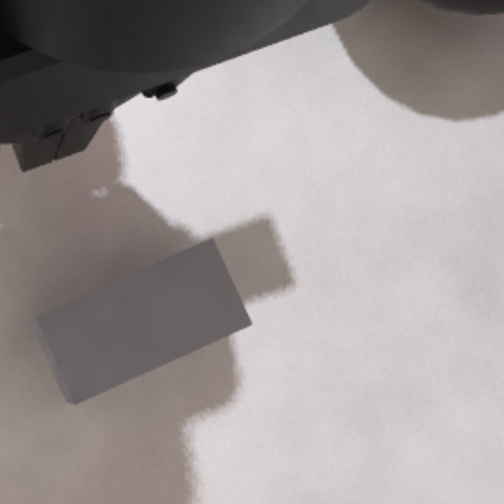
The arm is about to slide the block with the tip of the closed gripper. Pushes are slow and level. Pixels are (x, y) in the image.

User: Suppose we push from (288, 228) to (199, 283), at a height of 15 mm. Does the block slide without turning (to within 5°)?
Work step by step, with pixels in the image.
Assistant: In the image, it goes mostly left.
The center of mass is at (135, 323).
The push's line passes through the center of mass.
Pushing left, through the center of mass, slides it with almost no turn.
Answer: Yes.
